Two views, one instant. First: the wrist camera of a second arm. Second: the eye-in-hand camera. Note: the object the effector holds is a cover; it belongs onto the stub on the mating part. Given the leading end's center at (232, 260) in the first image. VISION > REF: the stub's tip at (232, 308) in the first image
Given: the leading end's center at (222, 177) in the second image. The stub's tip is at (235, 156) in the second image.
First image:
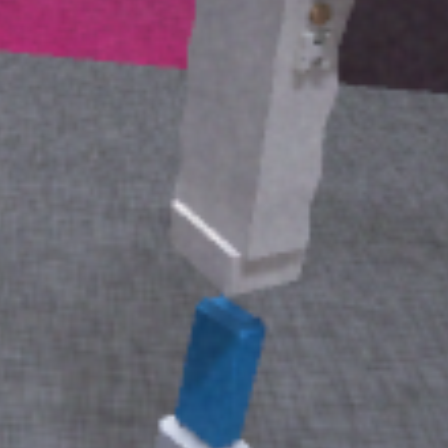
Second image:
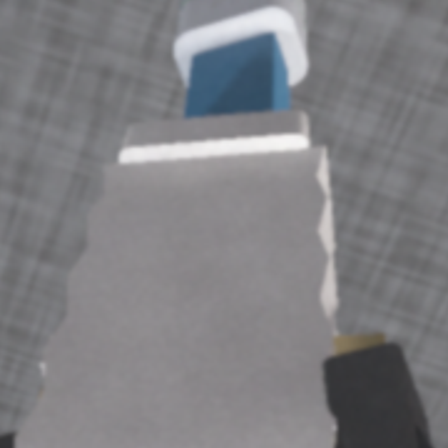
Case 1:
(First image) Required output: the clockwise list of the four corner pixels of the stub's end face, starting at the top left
(201, 298), (222, 291), (264, 319), (243, 326)
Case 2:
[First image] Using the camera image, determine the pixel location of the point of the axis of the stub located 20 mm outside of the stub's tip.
(250, 224)
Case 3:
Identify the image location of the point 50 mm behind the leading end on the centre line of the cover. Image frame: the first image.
(265, 16)
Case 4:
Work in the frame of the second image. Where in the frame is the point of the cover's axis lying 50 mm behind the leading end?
(197, 373)
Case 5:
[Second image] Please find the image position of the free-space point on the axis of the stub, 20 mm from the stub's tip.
(231, 227)
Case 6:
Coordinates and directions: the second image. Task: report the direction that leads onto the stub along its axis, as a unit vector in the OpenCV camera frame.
[0.10, -0.43, 0.90]
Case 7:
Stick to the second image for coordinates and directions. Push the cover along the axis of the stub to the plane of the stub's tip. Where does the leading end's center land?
(225, 134)
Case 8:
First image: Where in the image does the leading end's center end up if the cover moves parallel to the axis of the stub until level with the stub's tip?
(221, 313)
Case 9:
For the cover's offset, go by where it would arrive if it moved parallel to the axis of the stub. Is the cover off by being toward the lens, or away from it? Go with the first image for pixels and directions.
Toward the lens, 2.9 mm.
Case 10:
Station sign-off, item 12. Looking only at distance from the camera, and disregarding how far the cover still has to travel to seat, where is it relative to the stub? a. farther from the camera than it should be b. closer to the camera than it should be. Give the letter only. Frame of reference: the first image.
b
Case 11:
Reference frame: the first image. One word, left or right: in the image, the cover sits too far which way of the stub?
left
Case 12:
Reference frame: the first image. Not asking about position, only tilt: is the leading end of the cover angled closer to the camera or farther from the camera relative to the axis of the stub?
farther
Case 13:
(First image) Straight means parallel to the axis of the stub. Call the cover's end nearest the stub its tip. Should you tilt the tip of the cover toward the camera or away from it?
toward
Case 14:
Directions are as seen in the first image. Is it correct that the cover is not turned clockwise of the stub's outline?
No
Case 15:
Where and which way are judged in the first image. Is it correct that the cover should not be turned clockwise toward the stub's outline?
Yes
